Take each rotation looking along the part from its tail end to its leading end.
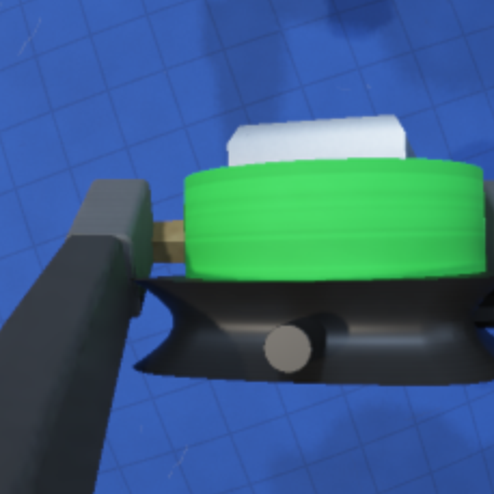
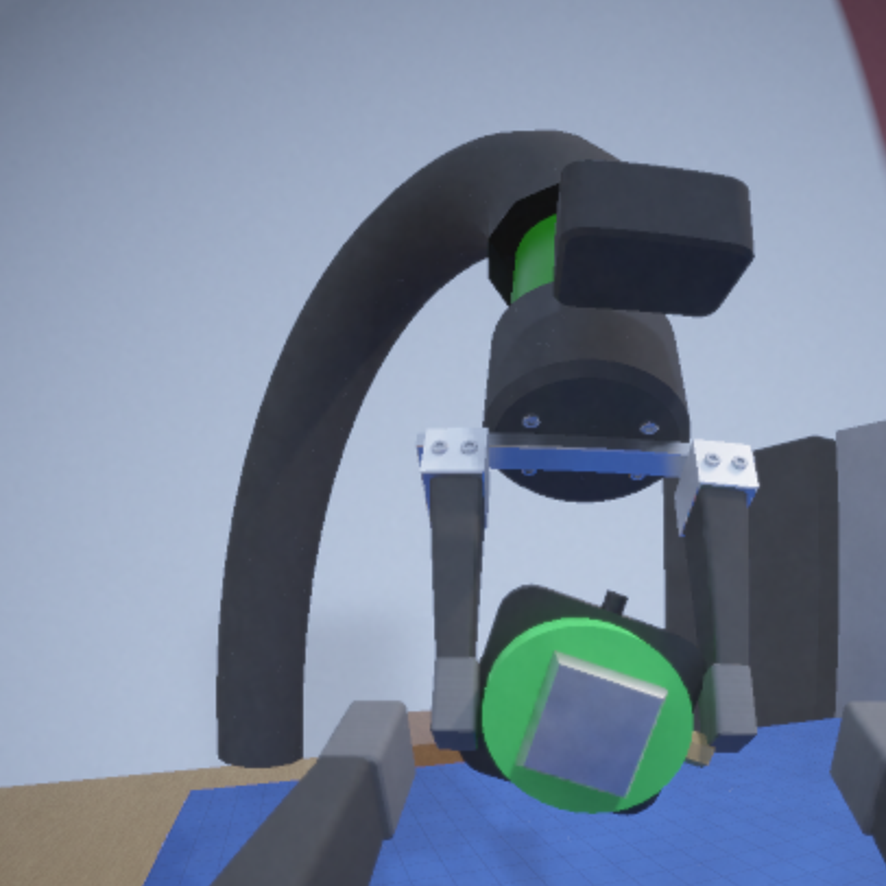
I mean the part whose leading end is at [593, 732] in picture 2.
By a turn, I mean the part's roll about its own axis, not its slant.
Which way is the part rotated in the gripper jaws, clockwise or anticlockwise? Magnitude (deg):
anticlockwise, 17.6°

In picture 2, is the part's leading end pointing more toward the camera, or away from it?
toward

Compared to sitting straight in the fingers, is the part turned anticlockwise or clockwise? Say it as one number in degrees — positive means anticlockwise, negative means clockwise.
+17.6
